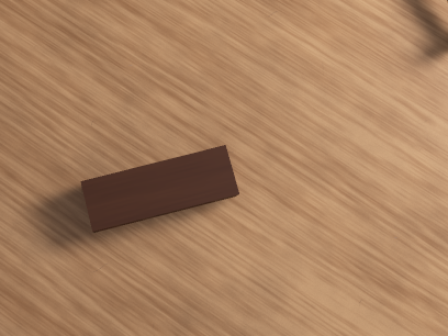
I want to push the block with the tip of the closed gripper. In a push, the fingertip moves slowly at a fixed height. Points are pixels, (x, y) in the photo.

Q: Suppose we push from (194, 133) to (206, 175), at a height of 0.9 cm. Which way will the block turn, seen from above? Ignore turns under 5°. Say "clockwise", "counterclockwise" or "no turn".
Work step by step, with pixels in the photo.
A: In the photo, it goes mostly down.
The center of mass is at (159, 189).
The push's line passes right of the center of mass.
Pushing down, right of the center of mass, turns it clockwise.
Answer: clockwise
